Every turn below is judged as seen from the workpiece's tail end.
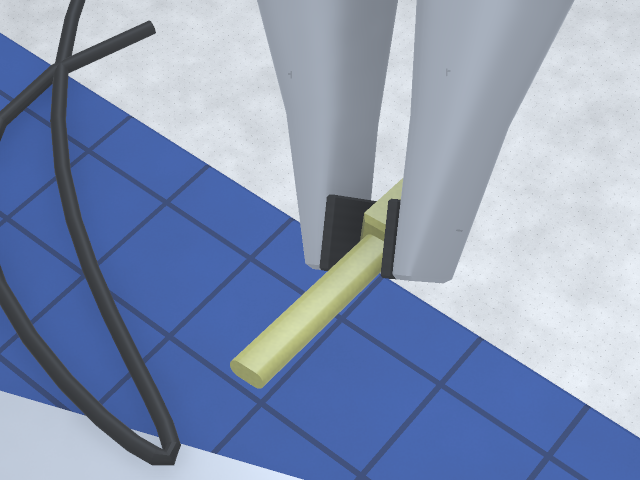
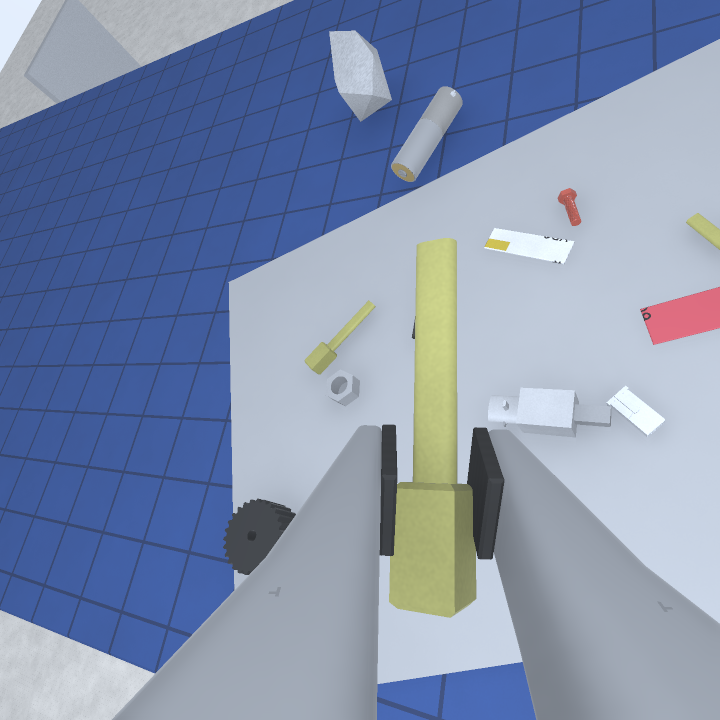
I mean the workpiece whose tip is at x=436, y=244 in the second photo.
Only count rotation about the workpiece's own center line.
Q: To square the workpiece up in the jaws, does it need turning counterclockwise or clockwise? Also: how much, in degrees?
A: 27° clockwise
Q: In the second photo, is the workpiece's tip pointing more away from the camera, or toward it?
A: away
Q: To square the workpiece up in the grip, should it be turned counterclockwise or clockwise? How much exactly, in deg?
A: 27° clockwise
